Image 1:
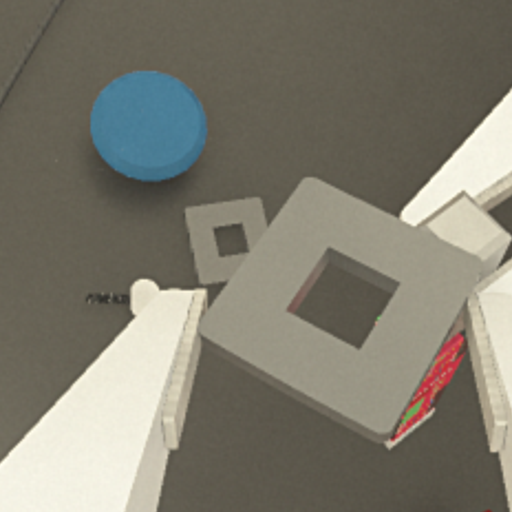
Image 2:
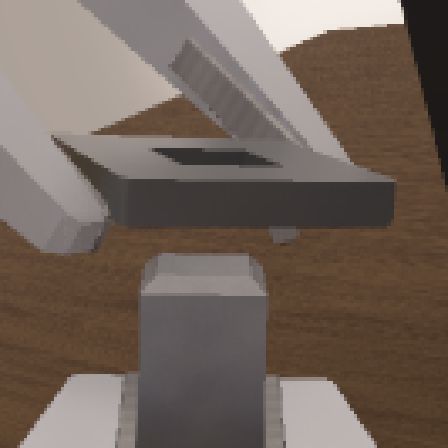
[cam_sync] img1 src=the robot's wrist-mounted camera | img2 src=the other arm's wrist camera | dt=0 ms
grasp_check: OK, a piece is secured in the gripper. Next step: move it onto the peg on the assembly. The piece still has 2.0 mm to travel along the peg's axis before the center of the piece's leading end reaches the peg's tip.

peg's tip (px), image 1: (464, 228)
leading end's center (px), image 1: (343, 311)
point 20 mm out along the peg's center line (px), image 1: (481, 181)
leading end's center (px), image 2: (211, 200)
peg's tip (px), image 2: (203, 264)
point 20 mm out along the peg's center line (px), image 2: (206, 113)
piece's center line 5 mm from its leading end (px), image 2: (213, 168)
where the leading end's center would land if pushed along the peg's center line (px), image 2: (210, 212)
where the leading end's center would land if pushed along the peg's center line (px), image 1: (342, 314)
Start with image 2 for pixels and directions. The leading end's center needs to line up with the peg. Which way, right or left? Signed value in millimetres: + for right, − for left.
-0.8
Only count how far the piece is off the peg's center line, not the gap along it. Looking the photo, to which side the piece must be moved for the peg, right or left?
Left
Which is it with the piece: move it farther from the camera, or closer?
Move it closer to the camera, 33.9 mm.
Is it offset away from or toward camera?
Away
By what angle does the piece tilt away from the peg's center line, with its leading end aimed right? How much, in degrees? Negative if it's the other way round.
-3
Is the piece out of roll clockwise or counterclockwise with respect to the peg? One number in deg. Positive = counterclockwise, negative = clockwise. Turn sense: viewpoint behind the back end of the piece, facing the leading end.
20
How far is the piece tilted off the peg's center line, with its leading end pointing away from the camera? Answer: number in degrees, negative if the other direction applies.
-1
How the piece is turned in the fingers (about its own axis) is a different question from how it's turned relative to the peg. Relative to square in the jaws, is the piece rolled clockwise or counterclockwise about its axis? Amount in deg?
clockwise, 30 degrees
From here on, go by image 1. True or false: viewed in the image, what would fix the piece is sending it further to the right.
True
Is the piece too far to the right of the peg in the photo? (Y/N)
N
